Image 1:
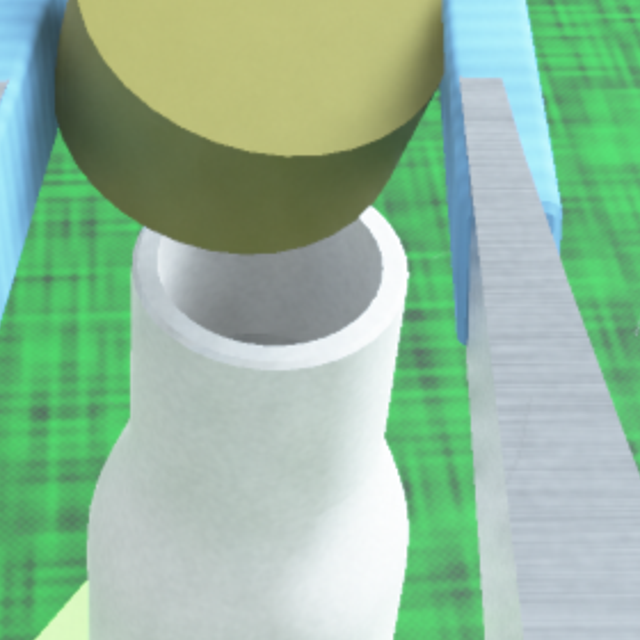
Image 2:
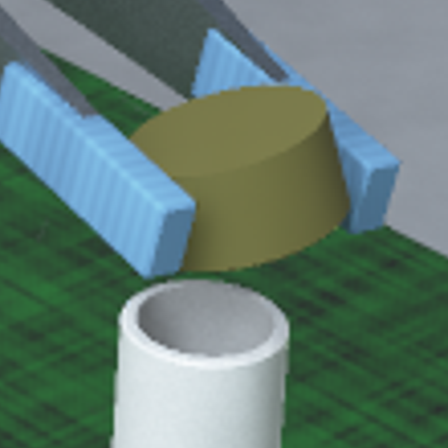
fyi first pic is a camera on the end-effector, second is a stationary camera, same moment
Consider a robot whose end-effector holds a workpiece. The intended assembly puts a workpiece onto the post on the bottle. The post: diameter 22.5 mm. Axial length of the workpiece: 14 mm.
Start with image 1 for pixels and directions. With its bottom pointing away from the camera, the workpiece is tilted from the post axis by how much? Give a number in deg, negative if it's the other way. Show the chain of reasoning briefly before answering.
If it were straight, the workpiece would be seen about 50° from end-on
It's seen about 36° from end-on
Its back end leans 50 - 36 = 14° nearer to the camera, so its bottom points further from the camera
Final answer: +14
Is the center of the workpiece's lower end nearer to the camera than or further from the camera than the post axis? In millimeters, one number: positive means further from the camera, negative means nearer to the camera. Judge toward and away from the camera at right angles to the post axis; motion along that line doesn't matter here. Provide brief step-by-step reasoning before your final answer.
Image 1: bottom at (230, 99), post at (271, 260)
Image 2: bottom at (249, 225), post at (205, 320)
Let g be the gap along the axis, d the offset away from image 1's camera, and s the offset to the right in image 1
s ≈ -4.1 mm
In image 1 it looks 12.1 mm out along the axis: 0.71 g + 0.71 d + 0.01 s = 12.1
In image 2 it looks 12.8 mm out along the axis: 0.87 g - 0.38 d - 0.33 s = 12.8
Solving: g = 14.4 mm, d = 2.7 mm
Final answer: +2.7
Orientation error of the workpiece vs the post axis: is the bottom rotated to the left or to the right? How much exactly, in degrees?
10° left
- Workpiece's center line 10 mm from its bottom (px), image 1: (258, 23)
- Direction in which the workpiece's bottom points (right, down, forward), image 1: [-0.26, 0.59, 0.76]
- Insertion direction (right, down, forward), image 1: [-0.09, 0.80, 0.60]
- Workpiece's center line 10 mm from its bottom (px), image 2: (231, 156)
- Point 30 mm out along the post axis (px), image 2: (219, 118)
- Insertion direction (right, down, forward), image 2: [-0.04, 0.93, 0.37]
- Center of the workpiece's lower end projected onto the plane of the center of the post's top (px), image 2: (242, 321)
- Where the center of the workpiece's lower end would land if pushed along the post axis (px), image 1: (222, 233)
